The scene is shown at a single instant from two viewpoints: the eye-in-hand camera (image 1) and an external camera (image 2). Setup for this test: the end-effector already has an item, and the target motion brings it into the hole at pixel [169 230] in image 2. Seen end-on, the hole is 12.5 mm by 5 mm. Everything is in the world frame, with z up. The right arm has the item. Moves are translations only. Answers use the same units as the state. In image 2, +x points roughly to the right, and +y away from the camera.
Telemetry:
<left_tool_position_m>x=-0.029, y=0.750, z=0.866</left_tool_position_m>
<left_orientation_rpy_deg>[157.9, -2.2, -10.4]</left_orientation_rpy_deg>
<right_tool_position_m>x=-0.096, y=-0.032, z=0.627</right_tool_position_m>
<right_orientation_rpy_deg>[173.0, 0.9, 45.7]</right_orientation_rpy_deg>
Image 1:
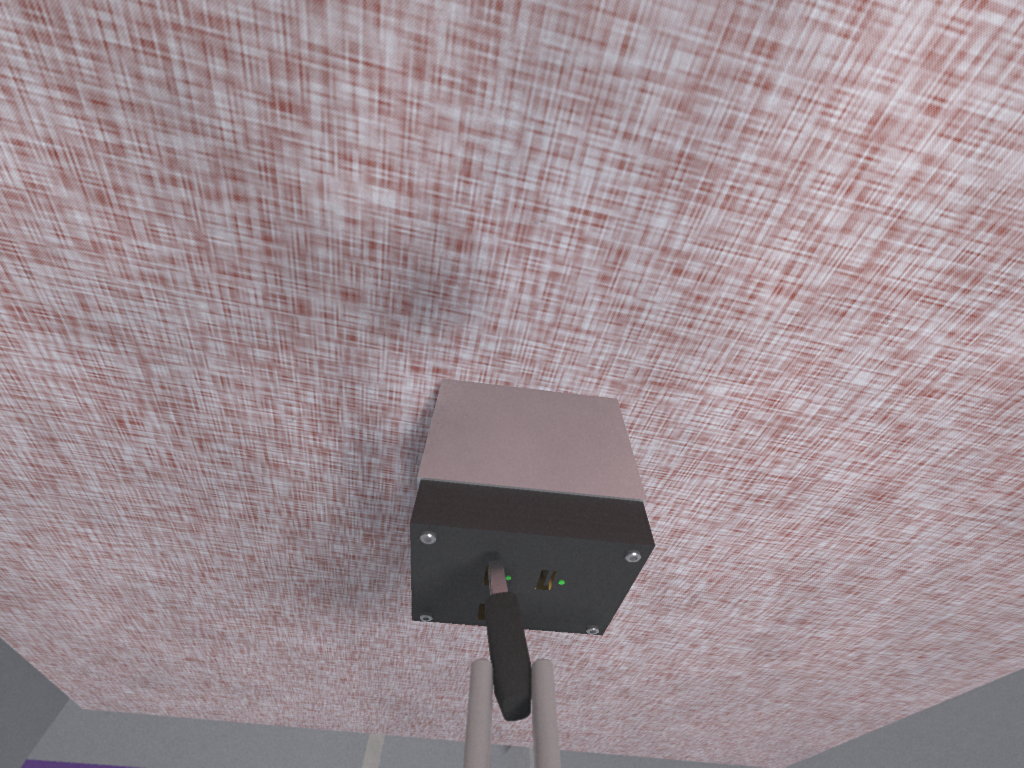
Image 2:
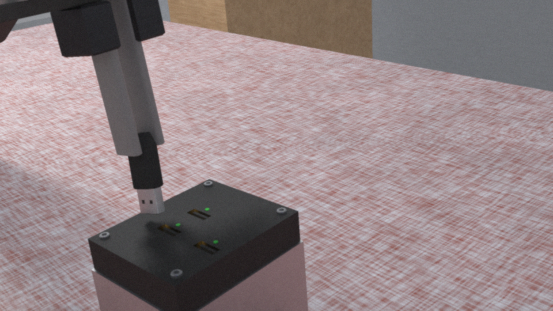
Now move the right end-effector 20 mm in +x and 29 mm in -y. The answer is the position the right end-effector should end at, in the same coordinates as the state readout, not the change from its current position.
x=-0.076, y=-0.061, z=0.627
